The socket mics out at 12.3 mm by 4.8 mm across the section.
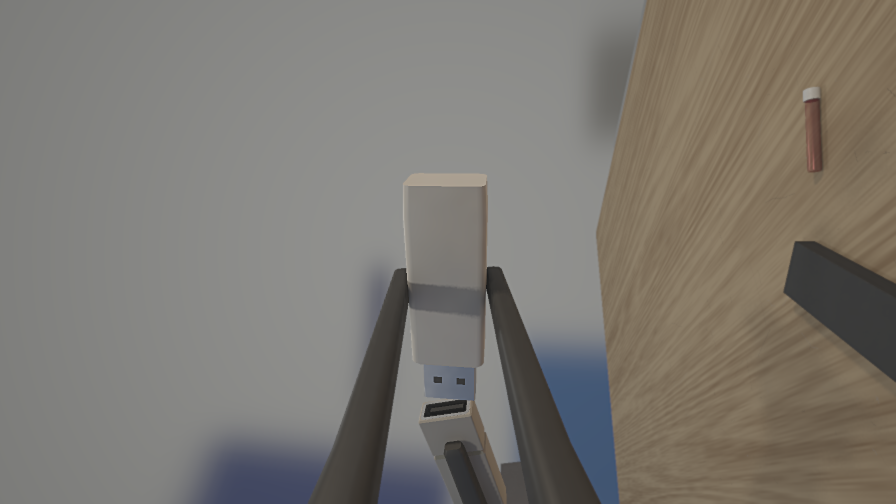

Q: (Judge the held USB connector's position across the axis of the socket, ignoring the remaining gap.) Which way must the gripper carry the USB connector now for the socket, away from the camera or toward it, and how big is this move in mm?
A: Away from the camera, 11.6 mm.
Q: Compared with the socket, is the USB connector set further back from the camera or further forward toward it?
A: Further forward
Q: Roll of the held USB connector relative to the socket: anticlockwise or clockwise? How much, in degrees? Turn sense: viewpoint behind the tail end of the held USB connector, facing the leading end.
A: 0.3 degrees clockwise
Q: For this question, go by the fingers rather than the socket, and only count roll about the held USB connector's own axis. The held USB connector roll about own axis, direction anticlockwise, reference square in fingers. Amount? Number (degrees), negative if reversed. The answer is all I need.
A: -7.5
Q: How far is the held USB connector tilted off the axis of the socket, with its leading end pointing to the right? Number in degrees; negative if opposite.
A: -15.0
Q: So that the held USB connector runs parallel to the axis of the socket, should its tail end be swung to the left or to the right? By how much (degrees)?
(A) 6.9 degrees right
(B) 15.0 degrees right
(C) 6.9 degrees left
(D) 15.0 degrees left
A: D
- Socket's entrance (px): (445, 408)
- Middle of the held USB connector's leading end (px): (450, 392)
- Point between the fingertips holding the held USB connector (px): (448, 276)
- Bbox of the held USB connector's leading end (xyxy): [424, 384, 476, 401]
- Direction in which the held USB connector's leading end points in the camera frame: [0.02, 0.92, 0.40]
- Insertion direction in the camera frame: [0.29, 0.88, 0.36]
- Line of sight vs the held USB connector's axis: 47.2 degrees
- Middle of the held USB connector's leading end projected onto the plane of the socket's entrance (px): (466, 433)
